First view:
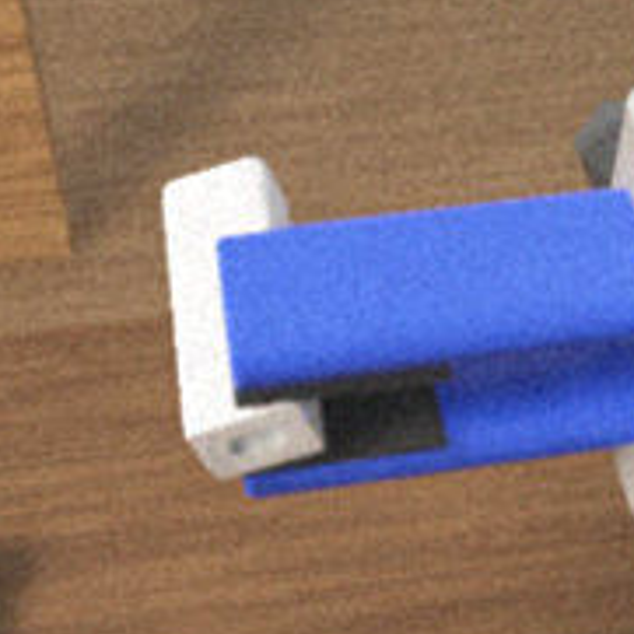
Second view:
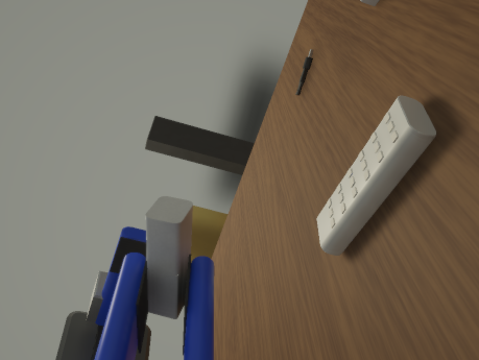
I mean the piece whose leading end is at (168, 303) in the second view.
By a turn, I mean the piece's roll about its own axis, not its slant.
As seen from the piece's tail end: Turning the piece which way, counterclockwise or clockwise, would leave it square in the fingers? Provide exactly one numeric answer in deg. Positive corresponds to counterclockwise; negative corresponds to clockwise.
16
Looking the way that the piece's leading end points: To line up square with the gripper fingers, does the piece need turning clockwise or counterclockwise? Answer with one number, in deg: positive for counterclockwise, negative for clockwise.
16
